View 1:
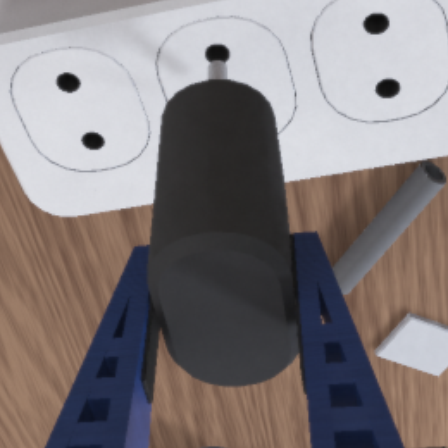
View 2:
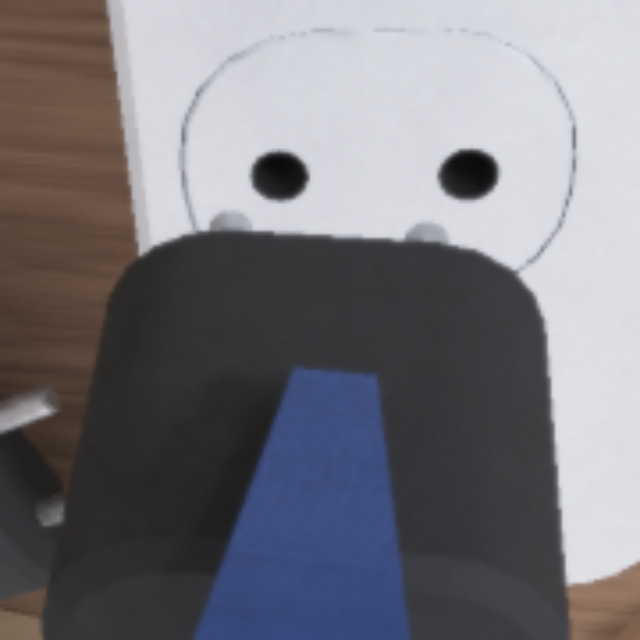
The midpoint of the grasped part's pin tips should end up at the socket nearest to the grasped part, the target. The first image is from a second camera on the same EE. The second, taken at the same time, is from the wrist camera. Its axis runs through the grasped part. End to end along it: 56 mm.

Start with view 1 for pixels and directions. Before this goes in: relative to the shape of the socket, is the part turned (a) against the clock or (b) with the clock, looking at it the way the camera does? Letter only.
b
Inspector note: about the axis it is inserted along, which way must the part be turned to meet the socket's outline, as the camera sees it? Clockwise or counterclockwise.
counterclockwise
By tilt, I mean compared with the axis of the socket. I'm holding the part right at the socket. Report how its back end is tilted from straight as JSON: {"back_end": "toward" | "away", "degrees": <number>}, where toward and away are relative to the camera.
{"back_end": "away", "degrees": 2}
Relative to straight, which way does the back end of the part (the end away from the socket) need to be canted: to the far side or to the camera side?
Camera side
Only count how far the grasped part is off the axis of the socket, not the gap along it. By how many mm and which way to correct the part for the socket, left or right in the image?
0.7 mm right
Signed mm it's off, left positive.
0.7 mm
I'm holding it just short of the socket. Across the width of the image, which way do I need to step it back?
To the right.
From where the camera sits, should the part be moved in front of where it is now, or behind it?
behind
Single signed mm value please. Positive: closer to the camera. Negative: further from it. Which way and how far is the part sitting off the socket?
3.7
